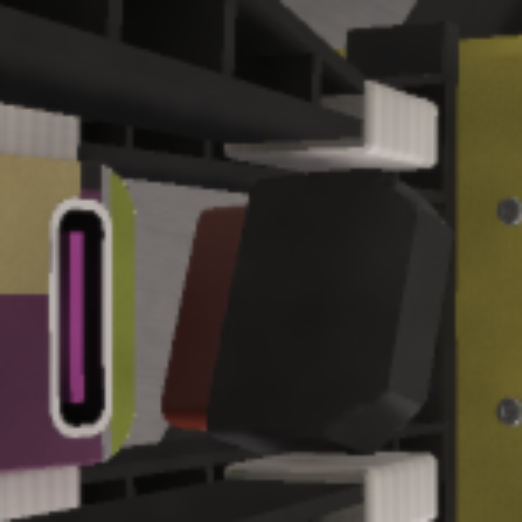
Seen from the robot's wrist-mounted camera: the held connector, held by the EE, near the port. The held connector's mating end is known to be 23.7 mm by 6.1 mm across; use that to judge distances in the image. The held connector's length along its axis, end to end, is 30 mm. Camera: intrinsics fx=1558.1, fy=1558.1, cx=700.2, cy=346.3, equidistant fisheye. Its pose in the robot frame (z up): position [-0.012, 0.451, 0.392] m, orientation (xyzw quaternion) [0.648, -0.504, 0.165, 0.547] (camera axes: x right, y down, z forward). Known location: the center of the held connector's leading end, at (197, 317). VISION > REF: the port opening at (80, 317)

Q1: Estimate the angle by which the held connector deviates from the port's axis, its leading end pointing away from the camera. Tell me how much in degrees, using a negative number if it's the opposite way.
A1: -1
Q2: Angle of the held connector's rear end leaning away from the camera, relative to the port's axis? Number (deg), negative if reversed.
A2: 1
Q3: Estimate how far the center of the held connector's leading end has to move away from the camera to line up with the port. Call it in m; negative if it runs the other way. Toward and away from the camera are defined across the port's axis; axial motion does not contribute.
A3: -0.002
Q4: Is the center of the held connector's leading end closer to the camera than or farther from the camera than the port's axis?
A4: Farther
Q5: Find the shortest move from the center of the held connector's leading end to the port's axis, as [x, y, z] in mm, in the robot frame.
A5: [0.2, 2.1, -0.1]
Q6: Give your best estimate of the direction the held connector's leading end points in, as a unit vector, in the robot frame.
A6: [-0.56, 0.03, -0.83]
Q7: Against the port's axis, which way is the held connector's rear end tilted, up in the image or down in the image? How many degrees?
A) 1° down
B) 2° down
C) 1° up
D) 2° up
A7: D
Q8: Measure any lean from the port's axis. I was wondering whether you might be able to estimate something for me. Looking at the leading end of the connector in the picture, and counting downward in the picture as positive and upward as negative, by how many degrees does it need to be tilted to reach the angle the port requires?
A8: -2°
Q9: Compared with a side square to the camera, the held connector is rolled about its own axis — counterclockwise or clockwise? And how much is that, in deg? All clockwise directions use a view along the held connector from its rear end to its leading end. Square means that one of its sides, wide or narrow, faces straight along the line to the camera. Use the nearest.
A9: 19° clockwise
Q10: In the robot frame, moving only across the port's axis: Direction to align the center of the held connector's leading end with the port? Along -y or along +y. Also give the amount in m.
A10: 0.002 m +y
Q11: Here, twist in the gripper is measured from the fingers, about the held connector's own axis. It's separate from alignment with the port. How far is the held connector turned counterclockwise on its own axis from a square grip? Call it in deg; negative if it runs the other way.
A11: -18
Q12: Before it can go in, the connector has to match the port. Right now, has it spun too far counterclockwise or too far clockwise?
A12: clockwise
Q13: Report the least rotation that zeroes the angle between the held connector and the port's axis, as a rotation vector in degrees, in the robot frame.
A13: [-1, -2, 1]
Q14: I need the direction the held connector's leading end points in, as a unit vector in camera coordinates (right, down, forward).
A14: [-0.89, 0.02, 0.45]
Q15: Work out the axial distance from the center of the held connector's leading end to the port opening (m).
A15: 0.017
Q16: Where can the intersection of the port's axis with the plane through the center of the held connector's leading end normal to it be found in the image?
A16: (182, 317)
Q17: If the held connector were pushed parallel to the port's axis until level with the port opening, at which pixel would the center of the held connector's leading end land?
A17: (94, 317)
